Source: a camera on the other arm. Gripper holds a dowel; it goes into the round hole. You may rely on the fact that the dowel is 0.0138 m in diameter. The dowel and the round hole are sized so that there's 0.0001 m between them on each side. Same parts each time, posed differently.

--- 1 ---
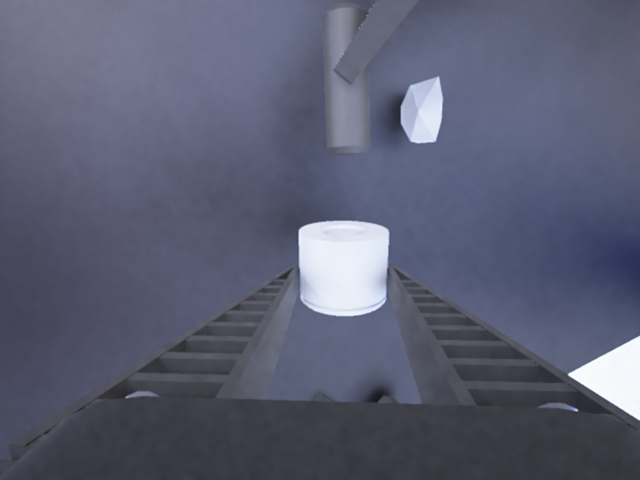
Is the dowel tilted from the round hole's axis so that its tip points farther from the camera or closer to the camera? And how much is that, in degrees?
closer, 5°

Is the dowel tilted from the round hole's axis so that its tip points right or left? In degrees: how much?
right, 3°
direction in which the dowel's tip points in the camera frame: [0.05, 0.98, 0.18]

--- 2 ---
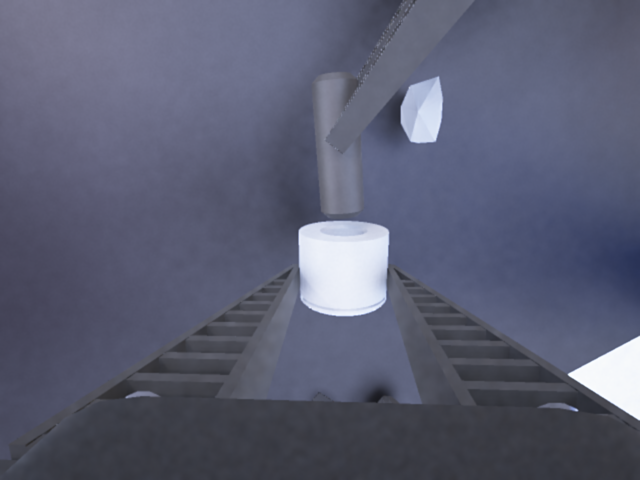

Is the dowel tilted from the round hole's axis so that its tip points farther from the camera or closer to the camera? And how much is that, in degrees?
farther, 1°

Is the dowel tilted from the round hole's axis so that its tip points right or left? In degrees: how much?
right, 4°
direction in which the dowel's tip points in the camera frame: [0.08, 0.96, 0.27]

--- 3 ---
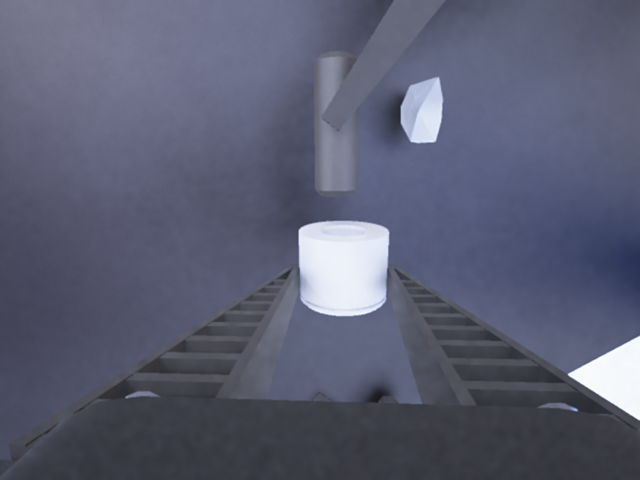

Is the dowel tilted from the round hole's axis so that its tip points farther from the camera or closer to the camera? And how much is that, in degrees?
closer, 3°

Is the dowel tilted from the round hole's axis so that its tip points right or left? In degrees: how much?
0°
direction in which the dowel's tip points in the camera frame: [0.01, 0.98, 0.20]

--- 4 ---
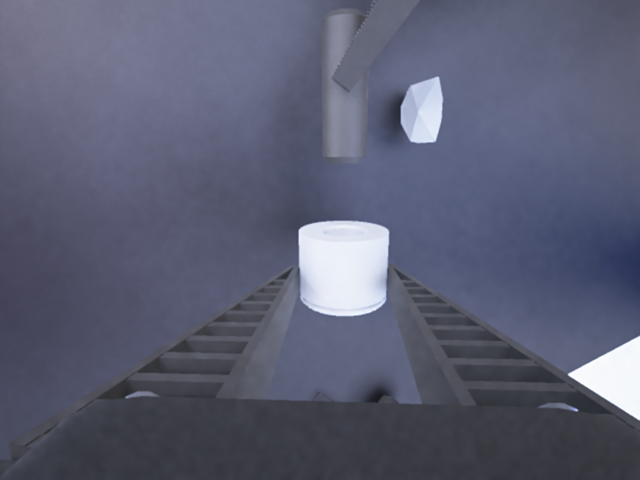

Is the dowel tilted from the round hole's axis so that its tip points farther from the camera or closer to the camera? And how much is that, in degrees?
0°

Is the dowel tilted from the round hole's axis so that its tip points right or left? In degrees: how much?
0°
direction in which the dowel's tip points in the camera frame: [0.01, 0.97, 0.26]

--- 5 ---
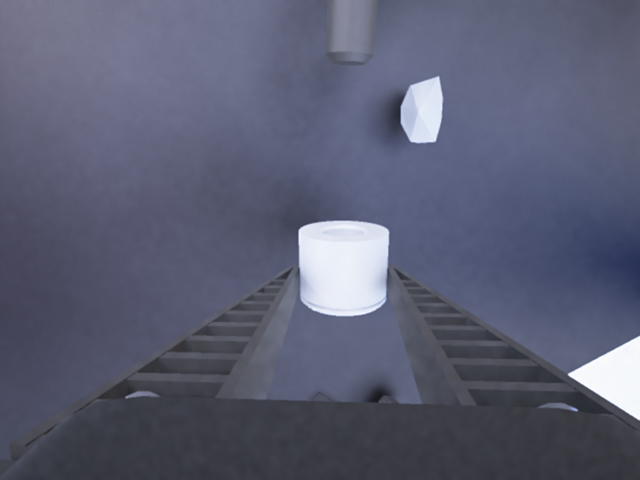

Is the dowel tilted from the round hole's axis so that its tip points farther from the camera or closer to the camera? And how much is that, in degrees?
farther, 4°

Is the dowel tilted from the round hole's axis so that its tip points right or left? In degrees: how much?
left, 3°
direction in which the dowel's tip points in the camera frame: [-0.04, 0.94, 0.33]

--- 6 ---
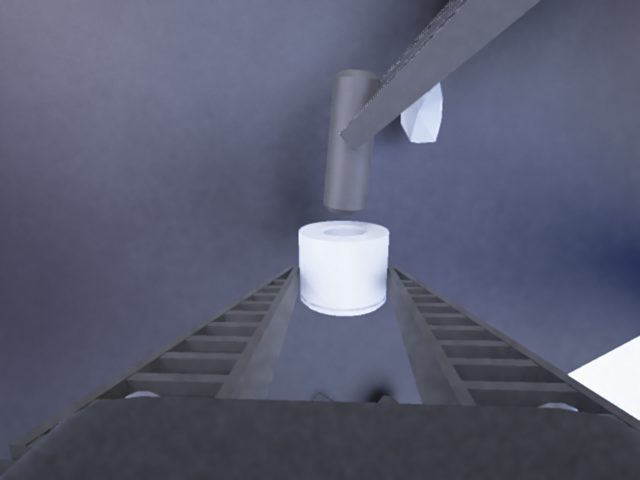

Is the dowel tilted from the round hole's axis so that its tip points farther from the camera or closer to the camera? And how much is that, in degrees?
farther, 3°

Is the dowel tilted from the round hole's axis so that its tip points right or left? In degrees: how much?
left, 5°
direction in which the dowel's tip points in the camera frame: [-0.08, 0.95, 0.31]
